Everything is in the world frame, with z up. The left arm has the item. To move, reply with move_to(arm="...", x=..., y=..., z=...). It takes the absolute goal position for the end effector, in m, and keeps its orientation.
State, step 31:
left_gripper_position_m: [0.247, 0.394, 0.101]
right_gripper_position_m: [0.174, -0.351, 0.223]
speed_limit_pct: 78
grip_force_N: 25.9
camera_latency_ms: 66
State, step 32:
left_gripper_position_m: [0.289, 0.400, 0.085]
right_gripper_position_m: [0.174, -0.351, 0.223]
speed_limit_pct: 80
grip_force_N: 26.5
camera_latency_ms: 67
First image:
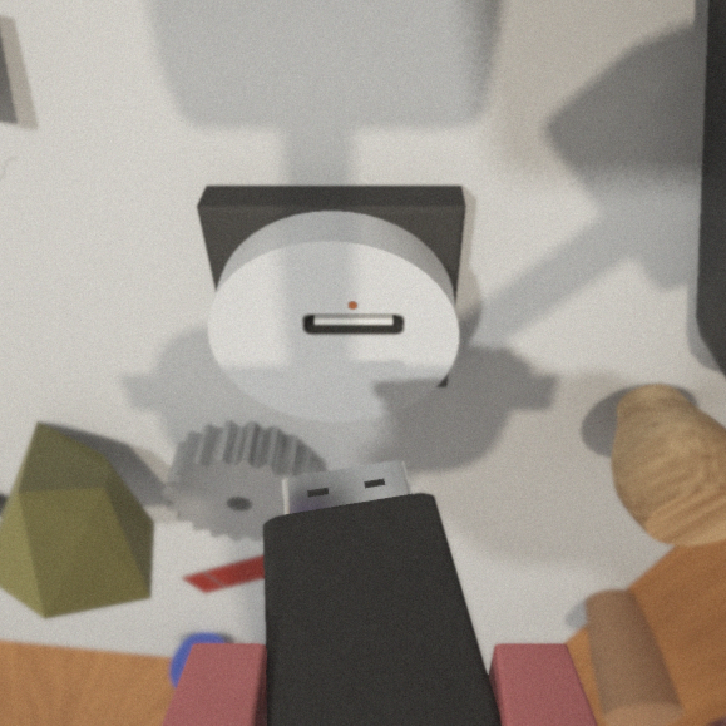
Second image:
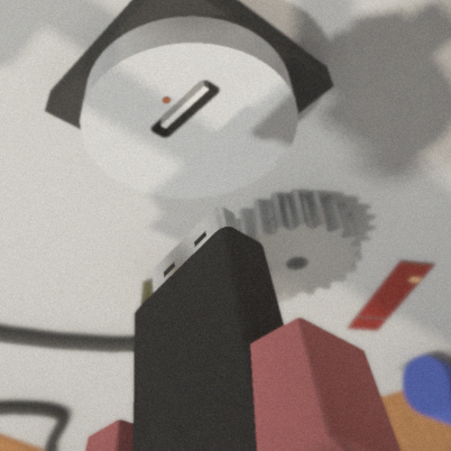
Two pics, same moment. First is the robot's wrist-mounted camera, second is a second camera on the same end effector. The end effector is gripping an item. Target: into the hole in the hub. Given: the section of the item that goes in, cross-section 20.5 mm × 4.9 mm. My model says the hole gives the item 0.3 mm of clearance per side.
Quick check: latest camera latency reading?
67 ms
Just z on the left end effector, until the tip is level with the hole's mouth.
move_to(arm="left", x=0.289, y=0.400, z=0.050)
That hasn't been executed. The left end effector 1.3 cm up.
move_to(arm="left", x=0.289, y=0.400, z=0.098)
